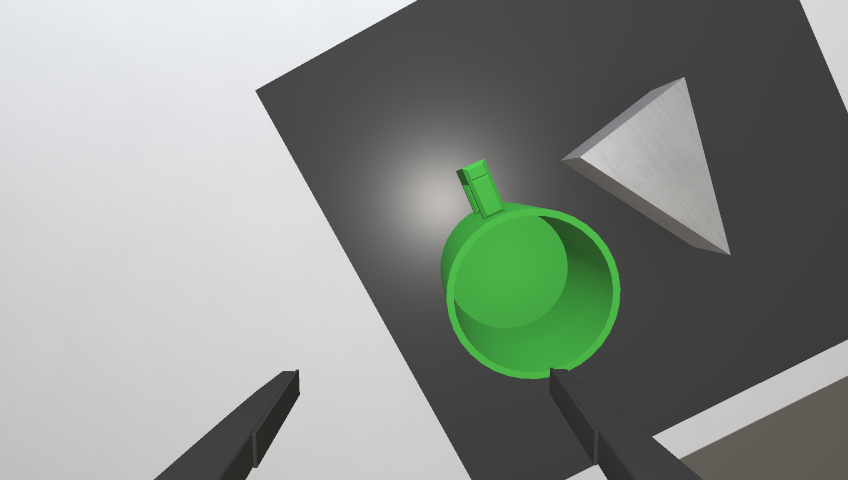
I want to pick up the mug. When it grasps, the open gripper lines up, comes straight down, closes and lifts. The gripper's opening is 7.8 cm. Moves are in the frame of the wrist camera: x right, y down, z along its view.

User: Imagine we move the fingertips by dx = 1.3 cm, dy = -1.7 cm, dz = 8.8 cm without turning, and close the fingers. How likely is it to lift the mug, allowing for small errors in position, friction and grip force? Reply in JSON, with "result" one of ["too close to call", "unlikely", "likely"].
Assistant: {"result": "too close to call"}

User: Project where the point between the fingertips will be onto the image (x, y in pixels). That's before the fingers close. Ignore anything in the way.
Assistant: (450, 295)
